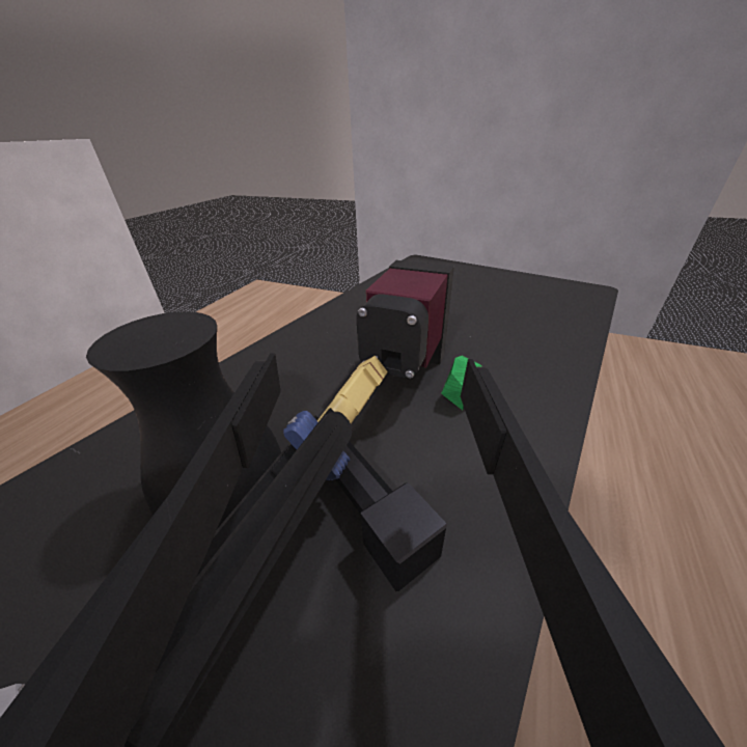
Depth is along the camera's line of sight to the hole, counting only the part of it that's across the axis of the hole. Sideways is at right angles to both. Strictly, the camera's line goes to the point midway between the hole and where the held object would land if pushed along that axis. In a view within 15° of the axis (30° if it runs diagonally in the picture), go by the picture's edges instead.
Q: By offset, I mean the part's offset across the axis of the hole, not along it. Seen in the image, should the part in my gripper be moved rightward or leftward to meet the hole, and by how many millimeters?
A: Rightward, 6 mm
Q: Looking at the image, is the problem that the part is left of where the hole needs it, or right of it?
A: It's left of it.
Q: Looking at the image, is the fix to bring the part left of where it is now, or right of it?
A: The fix is to bring it right.
